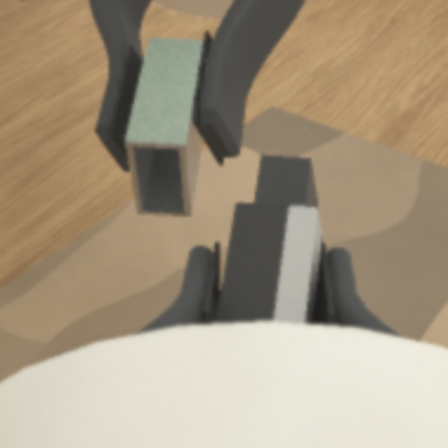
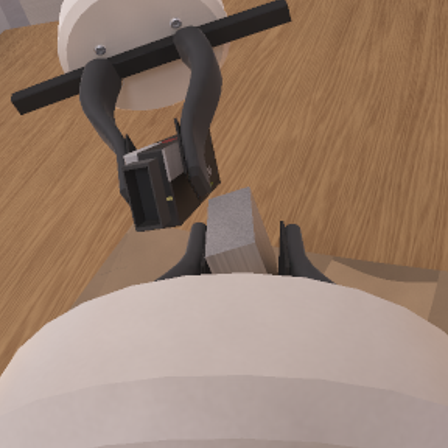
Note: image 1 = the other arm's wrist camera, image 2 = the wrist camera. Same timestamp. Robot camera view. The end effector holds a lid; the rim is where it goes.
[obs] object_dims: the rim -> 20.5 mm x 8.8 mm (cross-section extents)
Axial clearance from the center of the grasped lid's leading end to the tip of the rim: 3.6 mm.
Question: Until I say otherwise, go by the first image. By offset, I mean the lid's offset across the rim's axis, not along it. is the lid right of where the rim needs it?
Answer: no

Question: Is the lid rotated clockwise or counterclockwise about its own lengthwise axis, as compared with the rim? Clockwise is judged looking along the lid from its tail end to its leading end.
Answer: counterclockwise

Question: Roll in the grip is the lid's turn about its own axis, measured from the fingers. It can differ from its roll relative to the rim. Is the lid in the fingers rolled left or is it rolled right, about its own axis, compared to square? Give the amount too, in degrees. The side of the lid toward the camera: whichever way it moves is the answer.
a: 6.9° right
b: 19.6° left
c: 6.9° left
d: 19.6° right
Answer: d

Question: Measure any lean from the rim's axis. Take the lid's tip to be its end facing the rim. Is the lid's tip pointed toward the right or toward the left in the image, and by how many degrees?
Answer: Toward the right, 2.5°

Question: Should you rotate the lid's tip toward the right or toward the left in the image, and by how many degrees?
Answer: Toward the left, 2.5°

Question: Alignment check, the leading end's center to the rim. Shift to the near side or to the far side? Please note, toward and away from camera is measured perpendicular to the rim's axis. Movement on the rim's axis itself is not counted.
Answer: near side

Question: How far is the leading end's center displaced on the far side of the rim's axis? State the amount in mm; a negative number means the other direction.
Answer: 19.5

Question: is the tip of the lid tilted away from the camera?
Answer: no

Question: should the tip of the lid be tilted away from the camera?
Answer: yes
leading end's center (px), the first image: [159, 181]
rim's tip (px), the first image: [291, 181]
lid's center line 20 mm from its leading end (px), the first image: [172, 112]
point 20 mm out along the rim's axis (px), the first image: [303, 88]
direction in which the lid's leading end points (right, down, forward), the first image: [-0.06, 0.70, -0.72]
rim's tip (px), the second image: [141, 197]
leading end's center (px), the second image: [242, 227]
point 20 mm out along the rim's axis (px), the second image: [119, 213]
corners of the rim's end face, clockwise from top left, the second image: [121, 167], [148, 162], [162, 228], [136, 232]
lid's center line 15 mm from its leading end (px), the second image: [244, 254]
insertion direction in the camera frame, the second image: [0.13, -0.05, 0.99]
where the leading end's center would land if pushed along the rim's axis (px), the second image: [244, 224]
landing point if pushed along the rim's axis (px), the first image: [156, 197]

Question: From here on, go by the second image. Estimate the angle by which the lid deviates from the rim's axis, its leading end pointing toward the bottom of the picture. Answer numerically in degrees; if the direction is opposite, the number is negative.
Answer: -13.0

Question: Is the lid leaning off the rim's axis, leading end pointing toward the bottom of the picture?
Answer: no
